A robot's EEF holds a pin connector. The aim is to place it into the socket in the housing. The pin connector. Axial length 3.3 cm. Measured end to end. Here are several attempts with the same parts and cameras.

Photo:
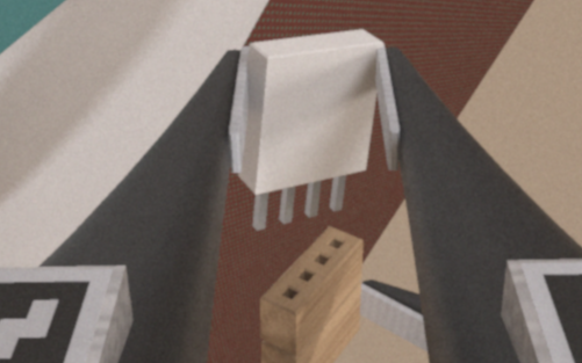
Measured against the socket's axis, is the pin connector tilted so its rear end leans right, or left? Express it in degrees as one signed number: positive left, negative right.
-5

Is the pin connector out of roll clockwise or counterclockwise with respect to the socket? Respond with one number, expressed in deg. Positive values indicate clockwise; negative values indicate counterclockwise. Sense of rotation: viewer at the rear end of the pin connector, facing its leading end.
+27

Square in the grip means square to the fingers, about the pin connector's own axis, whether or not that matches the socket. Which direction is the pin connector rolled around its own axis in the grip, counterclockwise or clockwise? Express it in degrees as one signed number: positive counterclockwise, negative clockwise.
+31
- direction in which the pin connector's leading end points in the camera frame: [-0.10, 0.93, 0.35]

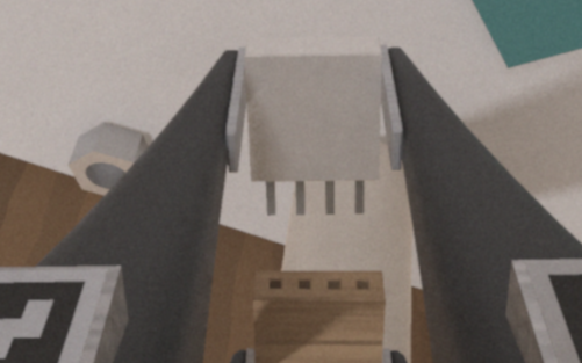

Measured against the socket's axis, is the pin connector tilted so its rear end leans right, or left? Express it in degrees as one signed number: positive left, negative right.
+1

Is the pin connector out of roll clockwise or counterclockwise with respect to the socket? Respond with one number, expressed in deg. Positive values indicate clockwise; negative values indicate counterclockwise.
0

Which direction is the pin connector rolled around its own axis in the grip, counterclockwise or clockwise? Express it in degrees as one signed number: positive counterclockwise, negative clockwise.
0
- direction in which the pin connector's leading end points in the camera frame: [0.01, 0.90, 0.43]

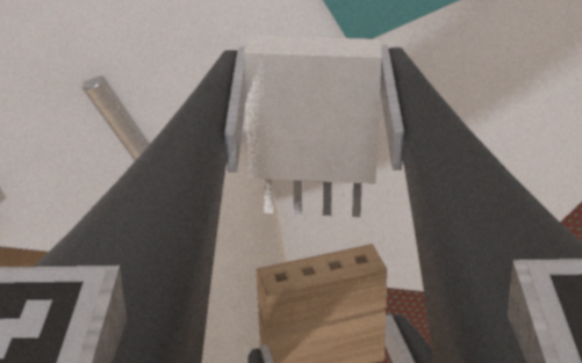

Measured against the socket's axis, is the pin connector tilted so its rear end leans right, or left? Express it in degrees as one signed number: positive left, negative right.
-1

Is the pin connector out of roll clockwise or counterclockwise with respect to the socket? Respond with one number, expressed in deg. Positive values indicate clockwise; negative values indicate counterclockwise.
+21

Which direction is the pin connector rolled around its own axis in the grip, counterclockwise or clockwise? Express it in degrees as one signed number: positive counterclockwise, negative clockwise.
-4
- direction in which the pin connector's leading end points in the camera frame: [0.00, 0.90, 0.43]

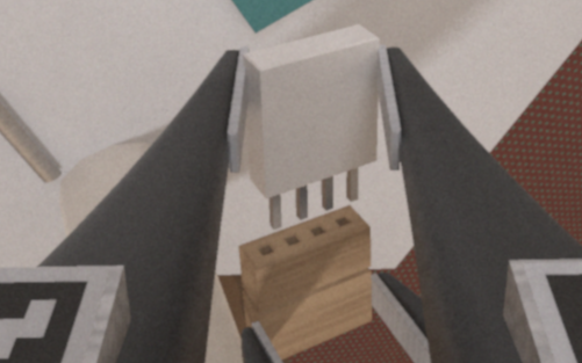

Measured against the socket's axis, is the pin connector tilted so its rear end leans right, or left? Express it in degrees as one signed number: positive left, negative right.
-2

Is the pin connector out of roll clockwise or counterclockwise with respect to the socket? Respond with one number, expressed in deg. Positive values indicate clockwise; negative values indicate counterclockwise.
-1

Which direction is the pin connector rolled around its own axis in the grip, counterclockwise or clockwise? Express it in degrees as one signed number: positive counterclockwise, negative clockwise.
+29
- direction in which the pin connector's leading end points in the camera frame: [0.01, 0.90, 0.43]
